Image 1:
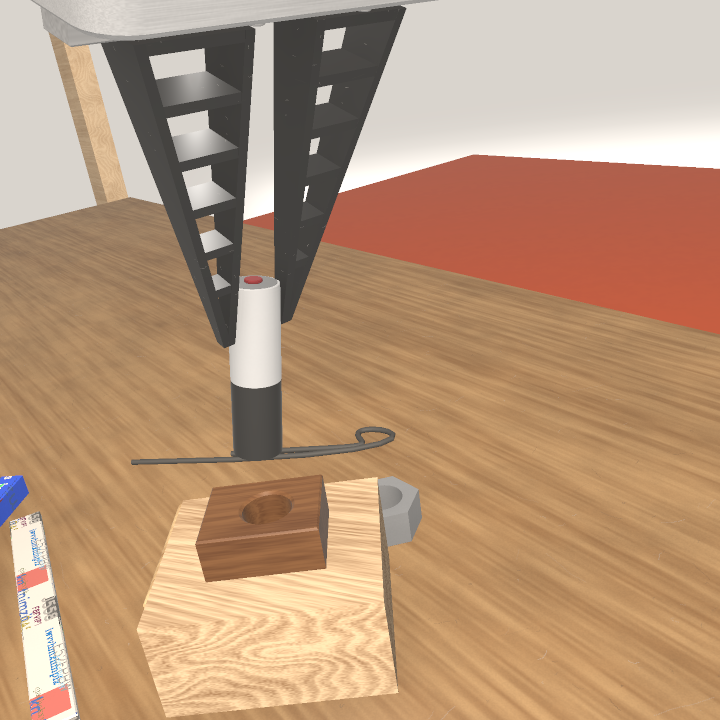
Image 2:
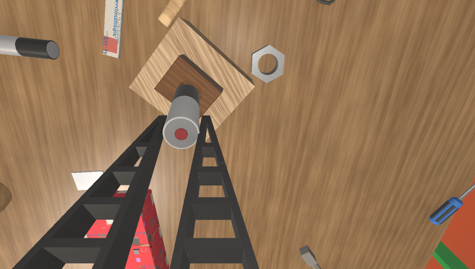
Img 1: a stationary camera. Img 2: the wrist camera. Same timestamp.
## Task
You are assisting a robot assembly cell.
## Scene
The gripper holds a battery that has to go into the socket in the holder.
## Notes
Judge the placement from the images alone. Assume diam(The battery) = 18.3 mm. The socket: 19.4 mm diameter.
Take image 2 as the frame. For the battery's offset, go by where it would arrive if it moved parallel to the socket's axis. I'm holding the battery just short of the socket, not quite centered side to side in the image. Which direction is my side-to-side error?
Rightward.
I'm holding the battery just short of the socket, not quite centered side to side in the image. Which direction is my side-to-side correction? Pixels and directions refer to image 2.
Leftward.
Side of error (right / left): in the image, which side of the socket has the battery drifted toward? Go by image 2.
Right
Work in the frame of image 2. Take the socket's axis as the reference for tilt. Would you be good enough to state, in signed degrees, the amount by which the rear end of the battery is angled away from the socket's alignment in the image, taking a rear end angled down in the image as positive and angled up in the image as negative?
+4°
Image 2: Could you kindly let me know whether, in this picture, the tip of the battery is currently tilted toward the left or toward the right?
The tip is tilted toward the left.
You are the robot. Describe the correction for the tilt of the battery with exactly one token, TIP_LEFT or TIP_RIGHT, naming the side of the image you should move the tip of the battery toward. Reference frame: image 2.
TIP_RIGHT
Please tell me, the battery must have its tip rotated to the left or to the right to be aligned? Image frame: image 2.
To the right.
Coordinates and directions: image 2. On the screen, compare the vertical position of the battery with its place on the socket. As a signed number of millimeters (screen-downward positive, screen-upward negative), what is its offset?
-2.3 mm
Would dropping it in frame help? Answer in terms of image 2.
Yes
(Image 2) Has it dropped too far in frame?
No
